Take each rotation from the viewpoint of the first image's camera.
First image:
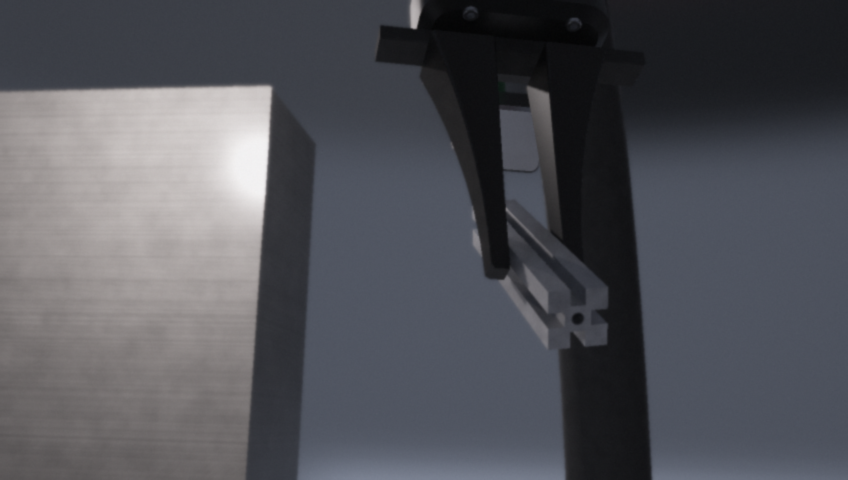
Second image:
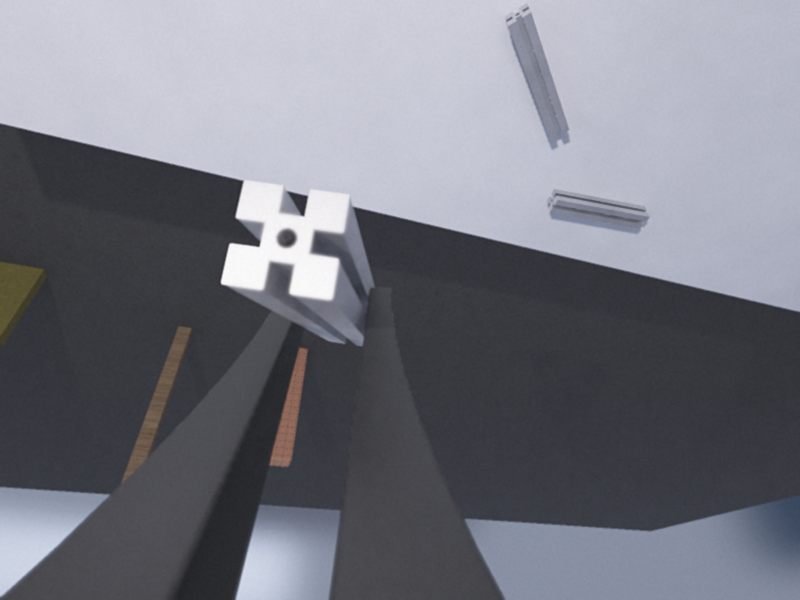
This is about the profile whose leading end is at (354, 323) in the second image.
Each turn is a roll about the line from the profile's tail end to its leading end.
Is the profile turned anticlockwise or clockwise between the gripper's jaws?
anticlockwise
